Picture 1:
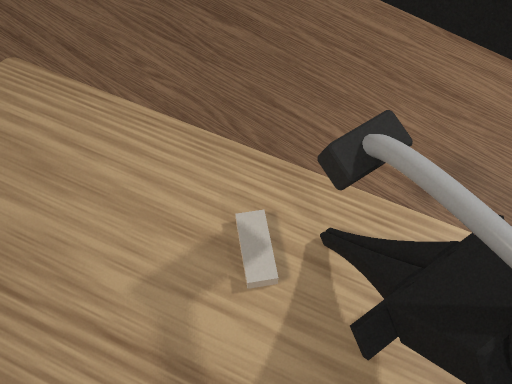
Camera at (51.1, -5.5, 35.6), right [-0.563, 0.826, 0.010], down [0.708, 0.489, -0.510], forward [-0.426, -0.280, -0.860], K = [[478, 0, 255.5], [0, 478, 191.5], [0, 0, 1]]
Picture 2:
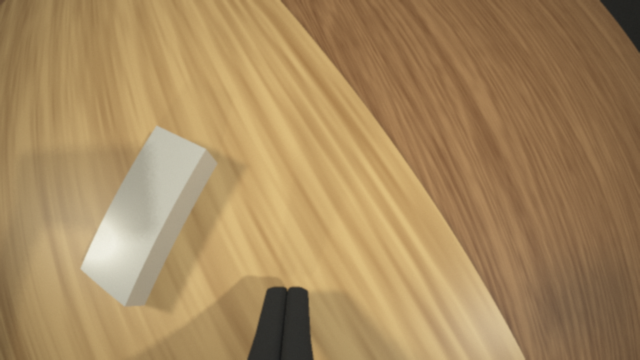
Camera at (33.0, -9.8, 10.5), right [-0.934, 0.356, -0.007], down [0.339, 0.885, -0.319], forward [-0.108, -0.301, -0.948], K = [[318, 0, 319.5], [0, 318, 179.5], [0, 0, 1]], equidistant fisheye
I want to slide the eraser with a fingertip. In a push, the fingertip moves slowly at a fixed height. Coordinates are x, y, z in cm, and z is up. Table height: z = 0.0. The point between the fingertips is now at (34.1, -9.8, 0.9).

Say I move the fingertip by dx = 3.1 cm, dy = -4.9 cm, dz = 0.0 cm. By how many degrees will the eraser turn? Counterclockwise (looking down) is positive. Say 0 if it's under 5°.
25

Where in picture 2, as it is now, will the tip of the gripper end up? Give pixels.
(159, 185)

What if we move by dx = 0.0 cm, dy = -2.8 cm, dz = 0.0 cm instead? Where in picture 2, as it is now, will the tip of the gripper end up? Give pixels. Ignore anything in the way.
(259, 213)
